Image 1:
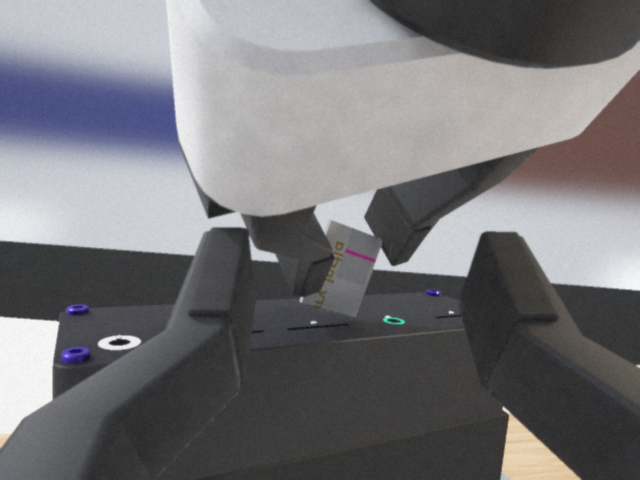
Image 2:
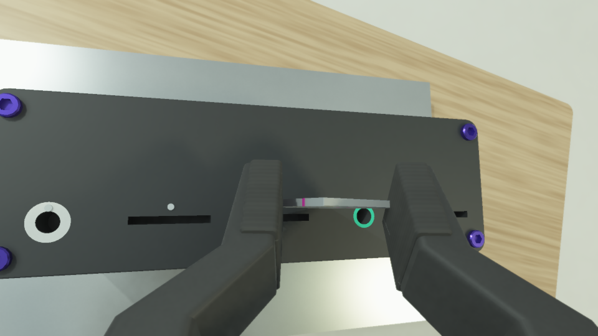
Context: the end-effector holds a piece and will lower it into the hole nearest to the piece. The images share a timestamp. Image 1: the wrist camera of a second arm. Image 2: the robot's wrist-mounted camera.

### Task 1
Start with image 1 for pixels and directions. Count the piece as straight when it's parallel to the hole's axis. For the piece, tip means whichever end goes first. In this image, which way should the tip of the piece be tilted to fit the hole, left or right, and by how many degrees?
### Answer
Right, 15 degrees
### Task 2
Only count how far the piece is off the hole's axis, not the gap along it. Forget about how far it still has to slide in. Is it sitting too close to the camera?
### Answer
No
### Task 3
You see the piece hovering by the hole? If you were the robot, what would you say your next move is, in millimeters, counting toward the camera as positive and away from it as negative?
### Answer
+6.5 mm
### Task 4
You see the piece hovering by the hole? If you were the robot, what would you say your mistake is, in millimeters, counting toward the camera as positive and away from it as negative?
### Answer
-6.5 mm
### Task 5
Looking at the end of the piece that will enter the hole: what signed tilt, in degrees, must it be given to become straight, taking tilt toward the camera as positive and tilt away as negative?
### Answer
-7°
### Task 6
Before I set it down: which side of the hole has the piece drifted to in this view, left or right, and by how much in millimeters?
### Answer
Right, 2.9 millimeters
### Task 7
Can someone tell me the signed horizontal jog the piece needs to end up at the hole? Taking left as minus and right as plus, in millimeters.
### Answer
-2.9 mm
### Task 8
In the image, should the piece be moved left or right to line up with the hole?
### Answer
Left
